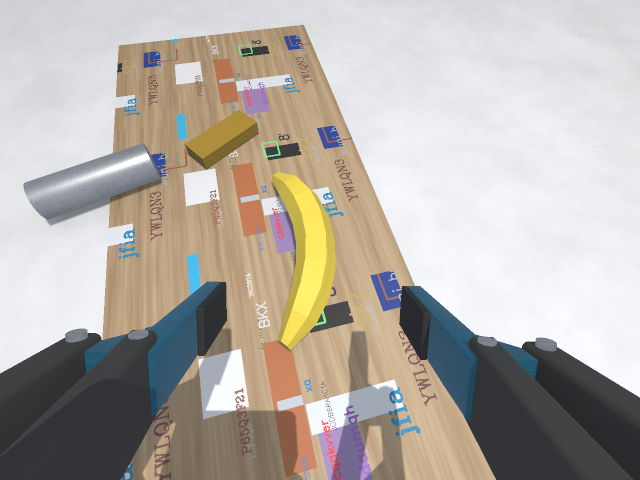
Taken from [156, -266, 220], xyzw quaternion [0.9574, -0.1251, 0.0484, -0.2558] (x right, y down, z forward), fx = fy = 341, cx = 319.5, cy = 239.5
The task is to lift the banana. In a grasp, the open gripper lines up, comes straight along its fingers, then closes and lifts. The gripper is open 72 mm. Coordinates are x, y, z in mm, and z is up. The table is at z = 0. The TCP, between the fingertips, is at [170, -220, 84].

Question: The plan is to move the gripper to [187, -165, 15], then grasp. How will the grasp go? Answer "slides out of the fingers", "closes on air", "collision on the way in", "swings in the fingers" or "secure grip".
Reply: secure grip

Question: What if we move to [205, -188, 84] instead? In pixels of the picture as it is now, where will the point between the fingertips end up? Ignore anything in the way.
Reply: [368, 223]

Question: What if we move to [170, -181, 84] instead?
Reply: [292, 225]

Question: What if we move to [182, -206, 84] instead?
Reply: [332, 267]

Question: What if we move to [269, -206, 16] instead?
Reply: [453, 283]
